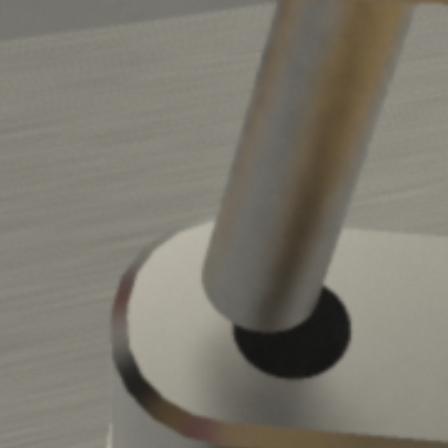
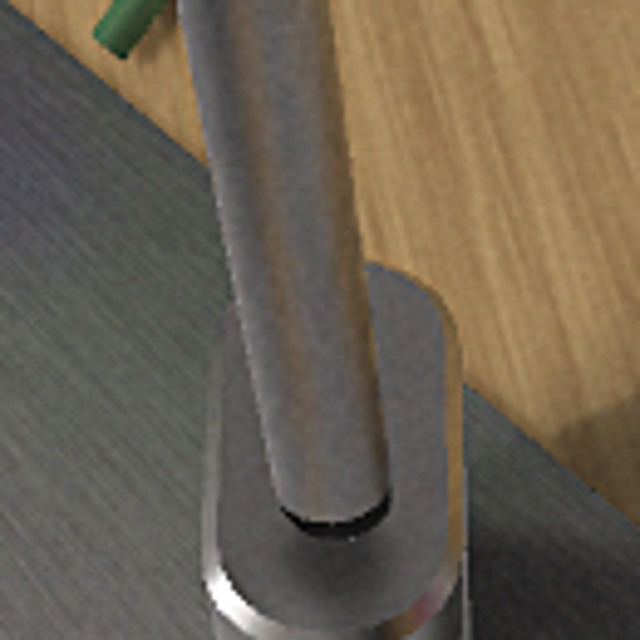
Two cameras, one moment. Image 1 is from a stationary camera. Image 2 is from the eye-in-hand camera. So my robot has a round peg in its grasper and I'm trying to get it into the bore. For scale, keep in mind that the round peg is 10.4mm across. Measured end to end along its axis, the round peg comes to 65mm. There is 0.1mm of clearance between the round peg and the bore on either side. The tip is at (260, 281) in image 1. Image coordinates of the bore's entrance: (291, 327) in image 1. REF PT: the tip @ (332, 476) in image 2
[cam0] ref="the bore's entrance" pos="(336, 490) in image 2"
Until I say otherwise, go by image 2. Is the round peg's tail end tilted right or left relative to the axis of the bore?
left
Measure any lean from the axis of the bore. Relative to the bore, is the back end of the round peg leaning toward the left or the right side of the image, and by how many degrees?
Toward the left side, 4 degrees
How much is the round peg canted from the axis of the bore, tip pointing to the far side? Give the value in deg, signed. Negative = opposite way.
-8
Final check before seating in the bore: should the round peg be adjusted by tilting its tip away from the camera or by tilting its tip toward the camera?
It should be adjusted by tilting its tip 8° away from the camera.
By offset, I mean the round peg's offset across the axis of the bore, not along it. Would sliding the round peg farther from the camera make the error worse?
No
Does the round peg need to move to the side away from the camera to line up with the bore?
Yes
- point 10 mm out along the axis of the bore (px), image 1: (297, 266)
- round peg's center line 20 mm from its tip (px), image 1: (304, 140)
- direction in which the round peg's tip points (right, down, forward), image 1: [-0.13, 0.67, 0.73]
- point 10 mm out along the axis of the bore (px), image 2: (332, 428)
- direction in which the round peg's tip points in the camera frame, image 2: [0.10, 0.53, 0.84]
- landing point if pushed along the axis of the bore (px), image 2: (335, 518)
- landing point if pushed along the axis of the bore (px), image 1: (257, 323)
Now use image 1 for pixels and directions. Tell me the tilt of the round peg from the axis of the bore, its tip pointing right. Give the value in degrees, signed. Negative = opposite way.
-8
